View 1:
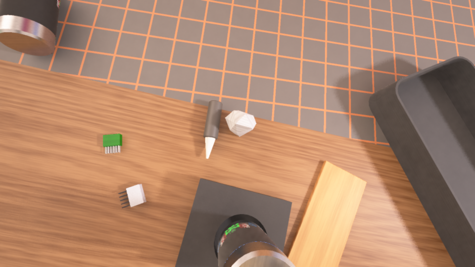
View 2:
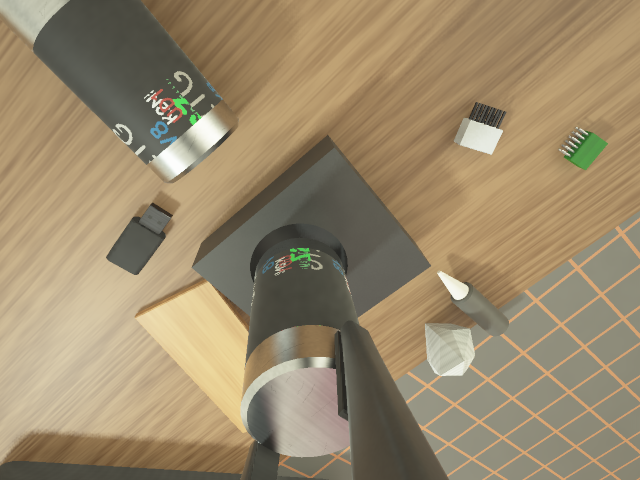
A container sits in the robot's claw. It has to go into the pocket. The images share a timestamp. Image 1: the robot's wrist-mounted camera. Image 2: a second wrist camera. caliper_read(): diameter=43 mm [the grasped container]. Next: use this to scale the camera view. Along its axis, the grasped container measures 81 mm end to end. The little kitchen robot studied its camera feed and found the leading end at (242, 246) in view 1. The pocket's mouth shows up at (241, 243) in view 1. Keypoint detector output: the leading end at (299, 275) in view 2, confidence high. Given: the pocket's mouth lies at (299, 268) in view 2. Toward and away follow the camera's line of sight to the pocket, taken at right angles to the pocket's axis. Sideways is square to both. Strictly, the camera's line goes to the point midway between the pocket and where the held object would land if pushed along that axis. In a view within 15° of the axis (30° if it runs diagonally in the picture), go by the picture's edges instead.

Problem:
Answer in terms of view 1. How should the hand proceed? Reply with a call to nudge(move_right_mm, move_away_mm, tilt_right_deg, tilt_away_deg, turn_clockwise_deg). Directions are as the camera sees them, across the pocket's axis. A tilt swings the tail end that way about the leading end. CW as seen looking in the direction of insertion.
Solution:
nudge(0.1, -0.2, 0, 0, 0)
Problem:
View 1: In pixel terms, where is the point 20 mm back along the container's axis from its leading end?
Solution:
(246, 254)
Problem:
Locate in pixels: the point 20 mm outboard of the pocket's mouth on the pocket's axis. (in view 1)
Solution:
(244, 250)
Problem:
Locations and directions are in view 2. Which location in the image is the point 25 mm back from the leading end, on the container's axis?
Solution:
(302, 306)
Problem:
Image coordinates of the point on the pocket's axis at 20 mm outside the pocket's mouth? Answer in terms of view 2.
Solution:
(301, 290)
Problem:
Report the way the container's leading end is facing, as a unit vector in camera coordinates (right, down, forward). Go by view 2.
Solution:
[-0.09, -0.45, 0.89]
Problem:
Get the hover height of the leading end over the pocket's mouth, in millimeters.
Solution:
7.4
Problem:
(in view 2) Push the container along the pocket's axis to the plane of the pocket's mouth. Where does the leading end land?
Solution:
(299, 267)
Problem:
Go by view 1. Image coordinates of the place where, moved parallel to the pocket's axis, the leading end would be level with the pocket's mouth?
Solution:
(241, 243)
